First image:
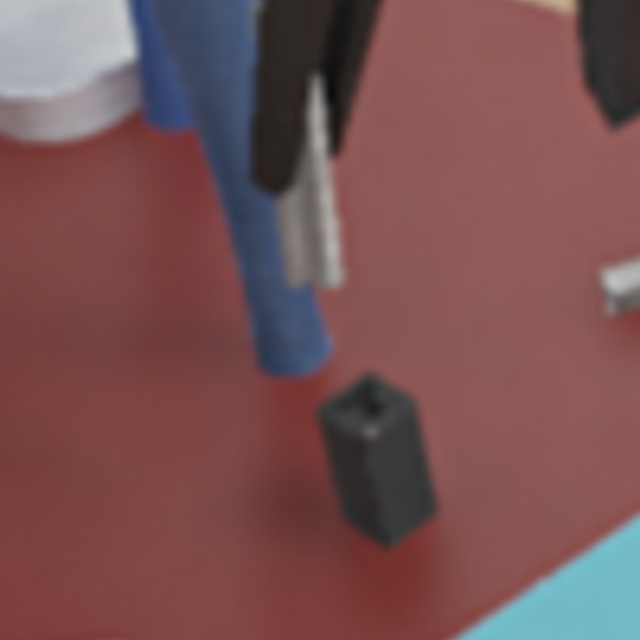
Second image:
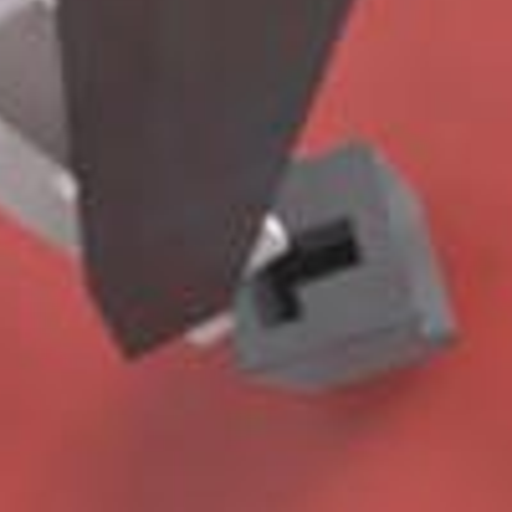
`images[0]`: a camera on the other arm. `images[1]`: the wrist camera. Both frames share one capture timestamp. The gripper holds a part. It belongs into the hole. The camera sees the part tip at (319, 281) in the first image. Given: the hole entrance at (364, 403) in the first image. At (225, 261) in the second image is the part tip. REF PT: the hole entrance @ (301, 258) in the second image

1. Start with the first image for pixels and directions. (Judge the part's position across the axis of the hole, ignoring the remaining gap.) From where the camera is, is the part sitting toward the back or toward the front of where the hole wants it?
front
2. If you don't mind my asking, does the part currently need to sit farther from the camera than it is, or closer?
farther
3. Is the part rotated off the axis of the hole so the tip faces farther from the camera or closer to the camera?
Closer
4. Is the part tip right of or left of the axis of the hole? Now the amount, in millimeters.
Left, 2.9 mm
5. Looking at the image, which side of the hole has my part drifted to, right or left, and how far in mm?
Left, 2.9 mm
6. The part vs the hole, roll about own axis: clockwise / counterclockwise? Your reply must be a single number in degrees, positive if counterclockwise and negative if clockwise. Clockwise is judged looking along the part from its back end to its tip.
14.0
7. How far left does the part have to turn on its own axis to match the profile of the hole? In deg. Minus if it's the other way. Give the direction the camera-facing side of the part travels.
14.0
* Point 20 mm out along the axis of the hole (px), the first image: (345, 316)
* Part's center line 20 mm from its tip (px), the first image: (306, 178)
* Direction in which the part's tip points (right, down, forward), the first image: [0.02, 0.80, 0.60]
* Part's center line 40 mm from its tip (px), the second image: (31, 93)
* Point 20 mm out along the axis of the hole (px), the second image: (250, 227)
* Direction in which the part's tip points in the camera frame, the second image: [0.28, 0.00, 0.96]
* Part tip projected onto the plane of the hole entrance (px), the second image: (304, 301)
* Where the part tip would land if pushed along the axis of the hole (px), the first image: (349, 410)
